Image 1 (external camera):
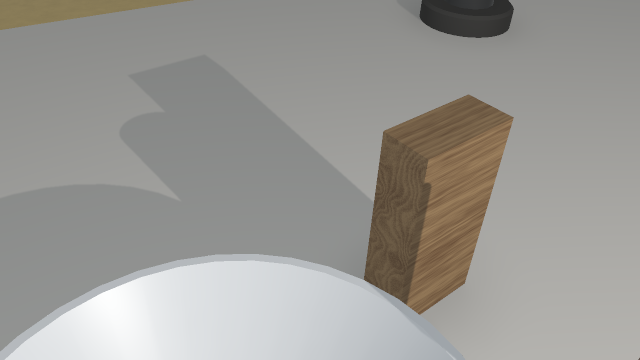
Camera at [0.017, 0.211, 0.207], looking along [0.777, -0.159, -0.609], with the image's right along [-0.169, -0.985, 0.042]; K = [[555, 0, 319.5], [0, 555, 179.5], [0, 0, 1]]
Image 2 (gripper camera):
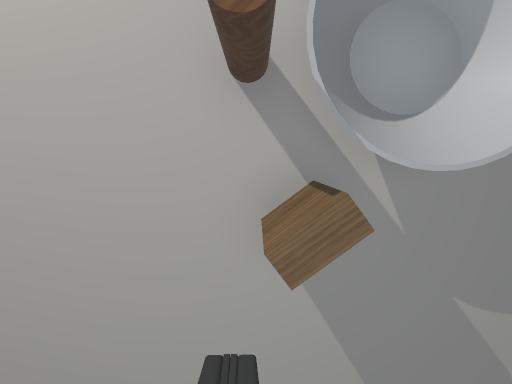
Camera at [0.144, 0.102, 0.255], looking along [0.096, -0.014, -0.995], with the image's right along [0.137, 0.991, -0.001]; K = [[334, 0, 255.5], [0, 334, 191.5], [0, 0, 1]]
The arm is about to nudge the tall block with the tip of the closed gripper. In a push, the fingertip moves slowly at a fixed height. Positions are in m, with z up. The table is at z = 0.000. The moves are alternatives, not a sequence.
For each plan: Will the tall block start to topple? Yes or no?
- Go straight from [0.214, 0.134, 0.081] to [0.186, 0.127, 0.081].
Yes
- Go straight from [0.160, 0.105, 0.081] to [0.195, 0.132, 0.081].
Yes
